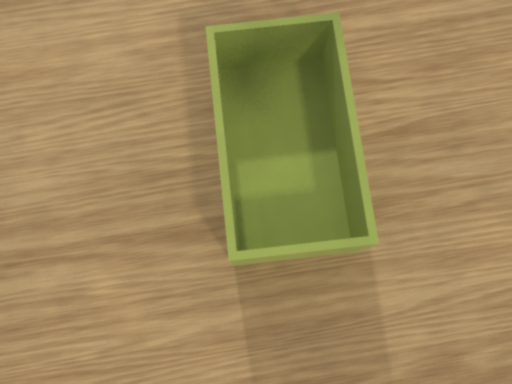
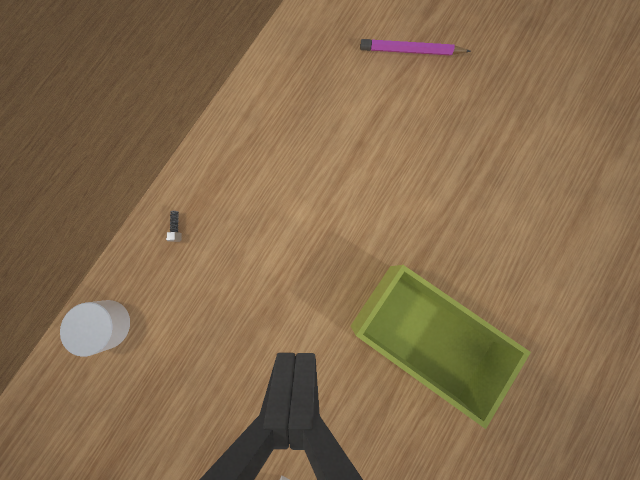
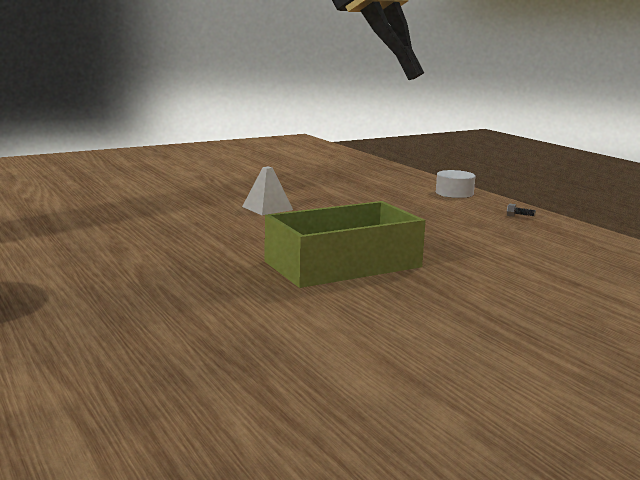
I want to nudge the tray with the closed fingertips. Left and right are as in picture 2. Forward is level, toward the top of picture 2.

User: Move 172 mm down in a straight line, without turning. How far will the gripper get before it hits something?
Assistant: About 154 mm
